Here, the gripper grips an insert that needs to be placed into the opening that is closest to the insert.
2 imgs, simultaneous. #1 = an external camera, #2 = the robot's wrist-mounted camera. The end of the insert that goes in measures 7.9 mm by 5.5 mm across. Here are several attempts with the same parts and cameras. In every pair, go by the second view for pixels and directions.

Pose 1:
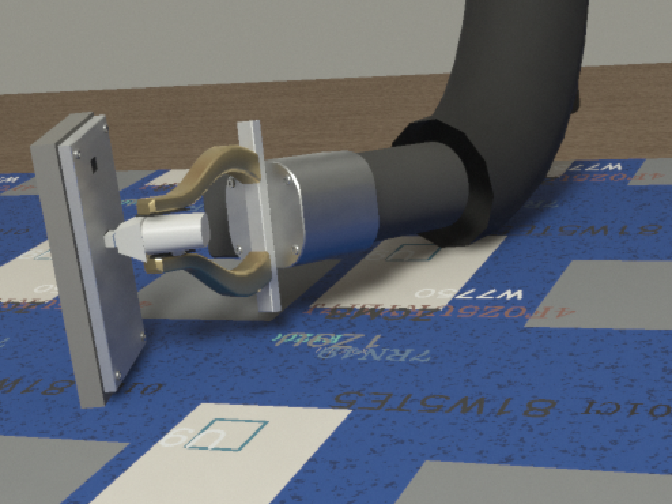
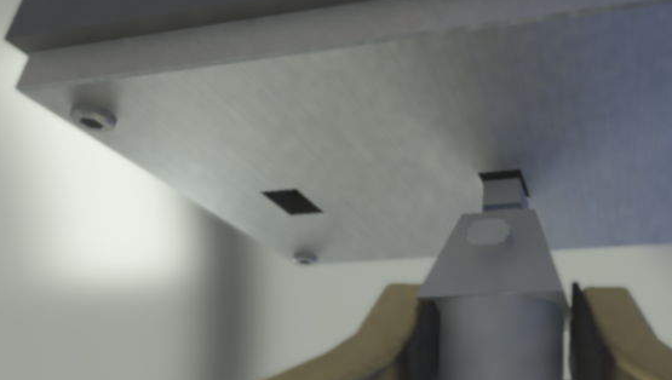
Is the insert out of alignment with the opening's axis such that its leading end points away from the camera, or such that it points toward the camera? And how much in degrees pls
Away, 0.1 degrees

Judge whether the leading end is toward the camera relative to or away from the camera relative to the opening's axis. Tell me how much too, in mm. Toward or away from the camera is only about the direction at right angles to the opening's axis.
Away, 2 mm

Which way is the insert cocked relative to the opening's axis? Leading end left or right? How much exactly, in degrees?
Left, 0.1 degrees
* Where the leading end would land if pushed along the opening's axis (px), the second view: (506, 190)

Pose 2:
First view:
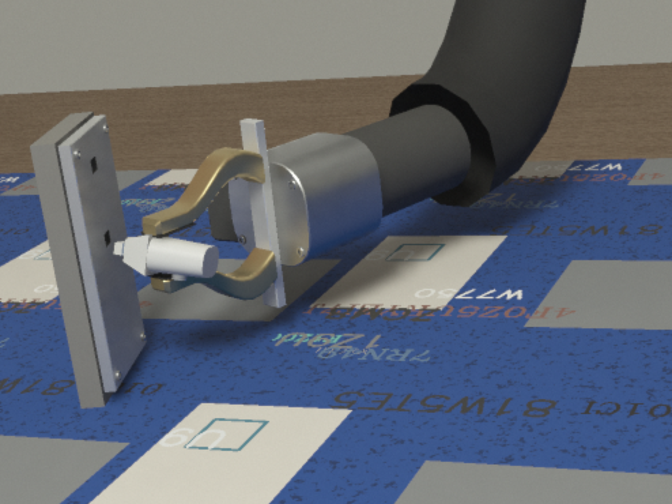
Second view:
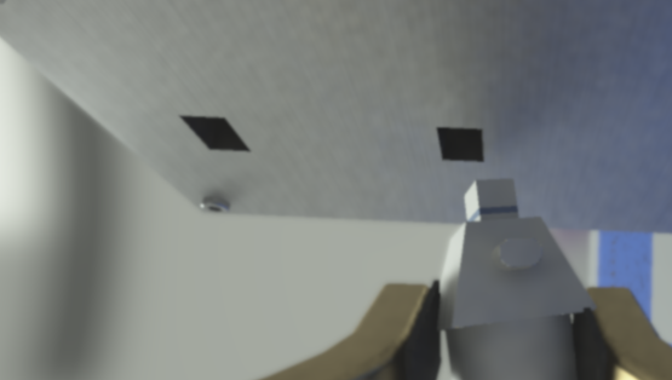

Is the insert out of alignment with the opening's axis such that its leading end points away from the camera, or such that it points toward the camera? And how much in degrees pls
Toward, 12.7 degrees

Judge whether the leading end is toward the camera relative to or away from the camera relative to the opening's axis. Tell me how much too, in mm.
Away, 3 mm

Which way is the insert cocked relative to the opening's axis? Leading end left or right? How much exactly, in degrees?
Left, 10.8 degrees
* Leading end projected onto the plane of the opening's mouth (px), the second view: (489, 157)

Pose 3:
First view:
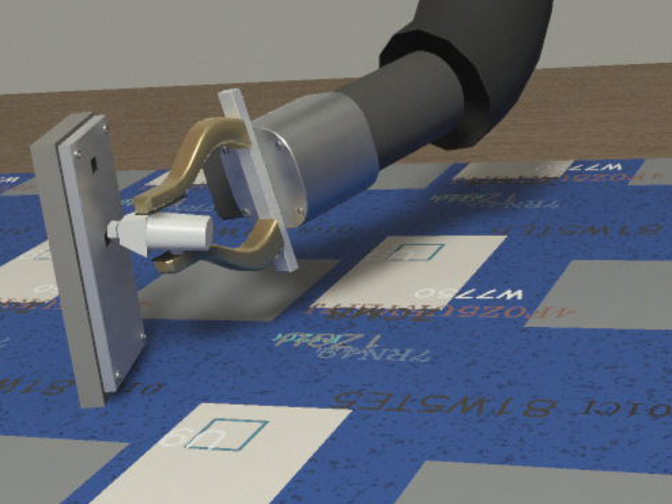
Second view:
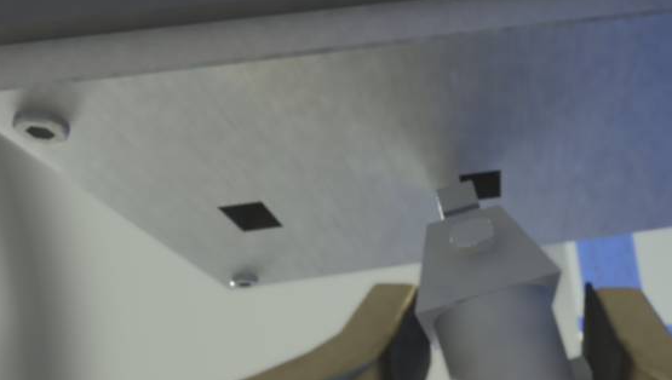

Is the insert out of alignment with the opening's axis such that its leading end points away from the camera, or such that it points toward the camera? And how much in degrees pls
0.0 degrees

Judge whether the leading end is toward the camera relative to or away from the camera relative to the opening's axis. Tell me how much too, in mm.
Toward, 1 mm

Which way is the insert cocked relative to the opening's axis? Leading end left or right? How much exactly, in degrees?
Left, 8.3 degrees
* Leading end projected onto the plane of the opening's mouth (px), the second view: (454, 188)

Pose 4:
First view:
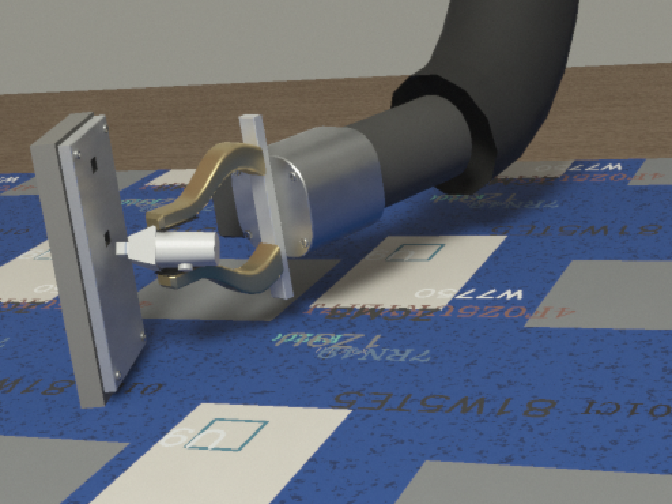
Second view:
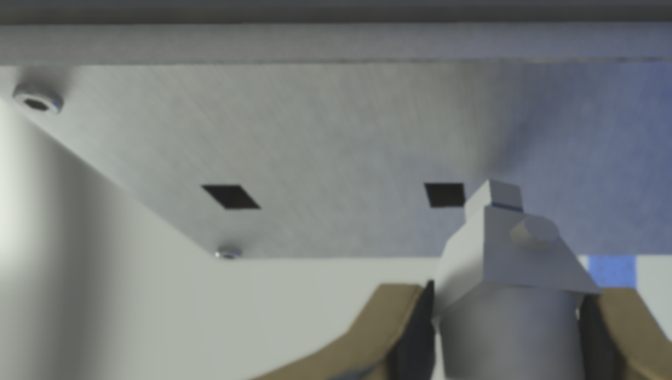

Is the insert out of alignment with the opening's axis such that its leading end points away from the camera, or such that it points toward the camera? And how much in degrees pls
Away, 2.8 degrees

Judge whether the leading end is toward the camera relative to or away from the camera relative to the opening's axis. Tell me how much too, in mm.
Toward, 5 mm

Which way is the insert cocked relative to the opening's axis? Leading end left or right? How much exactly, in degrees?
Left, 5.4 degrees
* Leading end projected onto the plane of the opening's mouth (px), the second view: (491, 181)

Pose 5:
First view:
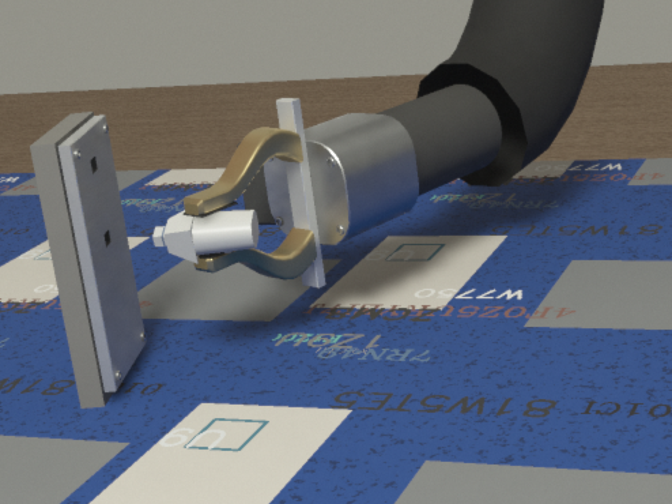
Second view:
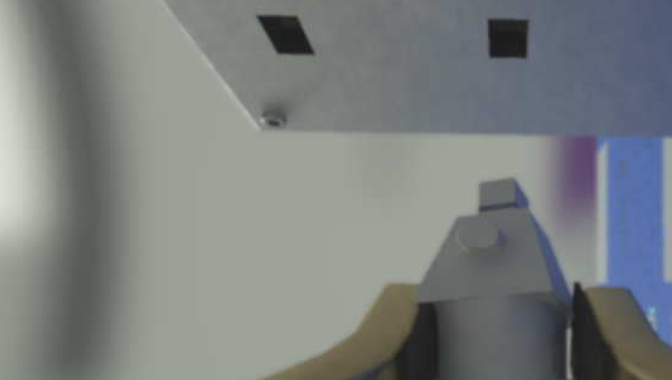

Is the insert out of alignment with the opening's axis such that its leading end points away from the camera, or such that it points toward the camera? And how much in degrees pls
Away, 0.1 degrees

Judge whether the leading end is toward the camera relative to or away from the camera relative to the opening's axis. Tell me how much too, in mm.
Away, 6 mm

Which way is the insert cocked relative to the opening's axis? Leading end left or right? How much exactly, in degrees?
Left, 0.9 degrees
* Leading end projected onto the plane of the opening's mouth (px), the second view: (507, 63)

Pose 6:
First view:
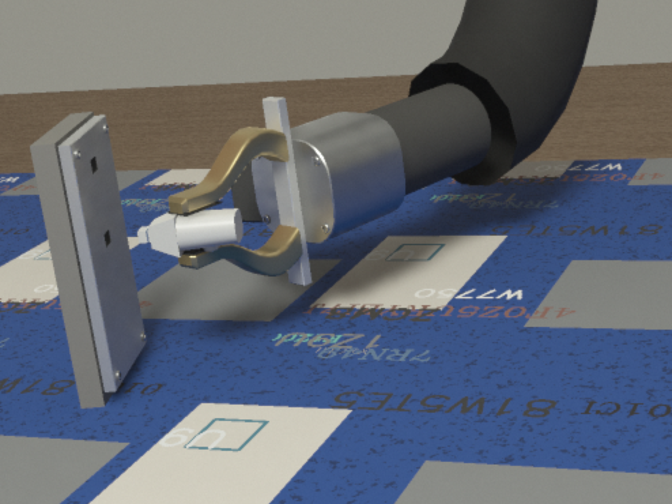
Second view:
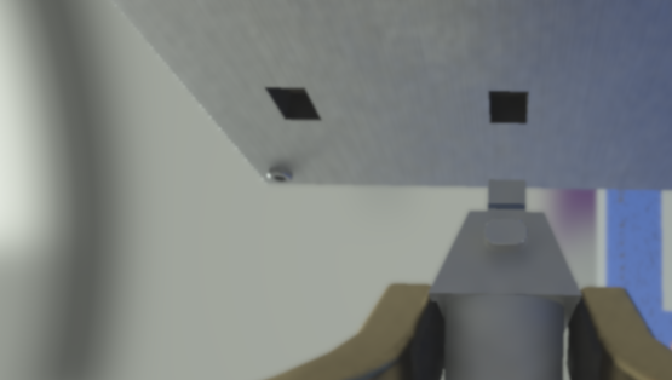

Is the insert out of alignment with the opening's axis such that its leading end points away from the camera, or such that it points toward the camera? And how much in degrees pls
0.0 degrees

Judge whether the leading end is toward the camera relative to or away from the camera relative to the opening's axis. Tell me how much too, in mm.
0 mm

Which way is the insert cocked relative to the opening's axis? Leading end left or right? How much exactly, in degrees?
0.0 degrees
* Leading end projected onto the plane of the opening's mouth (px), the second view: (508, 108)
